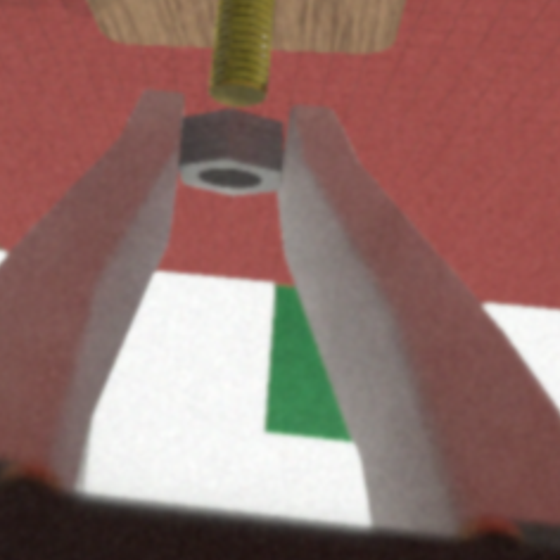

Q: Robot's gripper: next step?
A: It's lined up and straight, so guide it straight on.
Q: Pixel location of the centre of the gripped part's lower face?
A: [234, 128]
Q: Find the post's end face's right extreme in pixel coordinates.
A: [266, 98]
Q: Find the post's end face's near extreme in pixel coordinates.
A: [238, 84]
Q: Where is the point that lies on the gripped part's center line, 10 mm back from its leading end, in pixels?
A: [230, 177]
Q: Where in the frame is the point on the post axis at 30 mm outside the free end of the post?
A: [224, 244]
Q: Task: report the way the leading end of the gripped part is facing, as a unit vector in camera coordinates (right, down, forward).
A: [0.11, -0.95, 0.30]
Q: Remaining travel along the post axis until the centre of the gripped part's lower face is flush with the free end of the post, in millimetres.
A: 6.9 mm
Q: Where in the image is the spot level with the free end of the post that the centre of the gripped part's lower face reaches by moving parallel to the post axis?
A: [237, 96]
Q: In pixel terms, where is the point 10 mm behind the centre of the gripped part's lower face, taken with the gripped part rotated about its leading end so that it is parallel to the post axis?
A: [230, 177]
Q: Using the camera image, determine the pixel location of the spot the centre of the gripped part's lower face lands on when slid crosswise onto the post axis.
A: [234, 128]
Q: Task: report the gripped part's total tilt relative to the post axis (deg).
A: 0°
